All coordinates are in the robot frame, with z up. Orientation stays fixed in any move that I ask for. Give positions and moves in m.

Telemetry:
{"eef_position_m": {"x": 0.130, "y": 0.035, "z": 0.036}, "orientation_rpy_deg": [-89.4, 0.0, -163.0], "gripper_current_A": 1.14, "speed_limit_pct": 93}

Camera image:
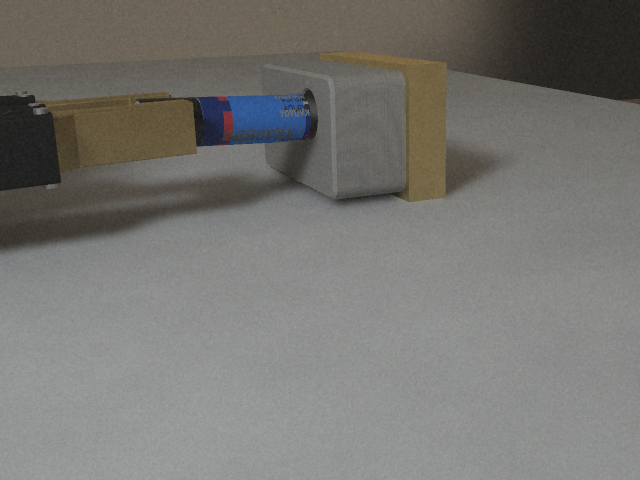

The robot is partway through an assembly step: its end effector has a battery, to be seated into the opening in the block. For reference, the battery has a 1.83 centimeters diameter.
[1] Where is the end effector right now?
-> {"x": 0.130, "y": 0.035, "z": 0.036}
